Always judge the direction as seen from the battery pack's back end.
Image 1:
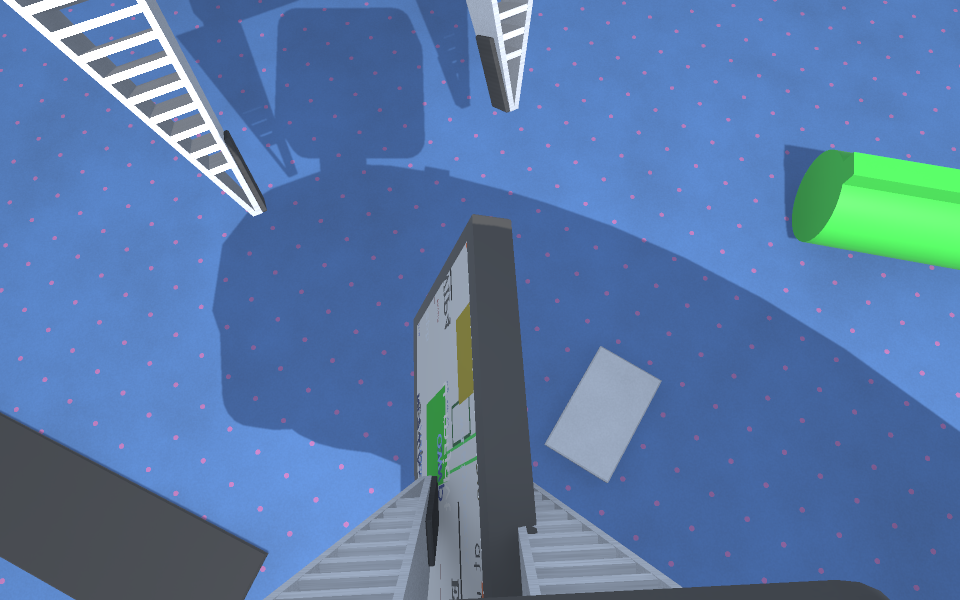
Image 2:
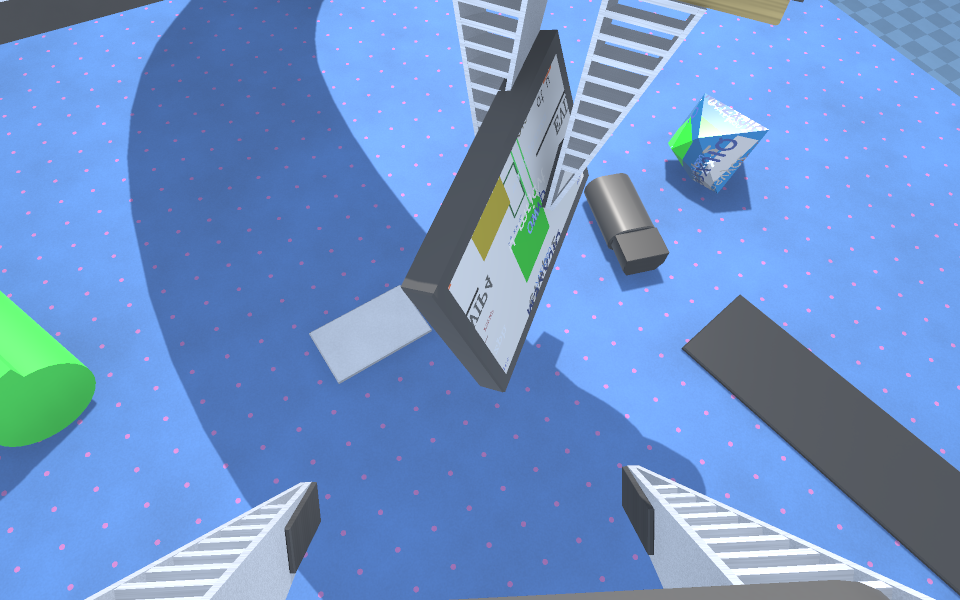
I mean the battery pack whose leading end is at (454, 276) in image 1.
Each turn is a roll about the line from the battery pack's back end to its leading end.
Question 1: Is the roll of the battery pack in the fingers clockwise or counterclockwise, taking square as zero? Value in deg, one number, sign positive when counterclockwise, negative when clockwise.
-19
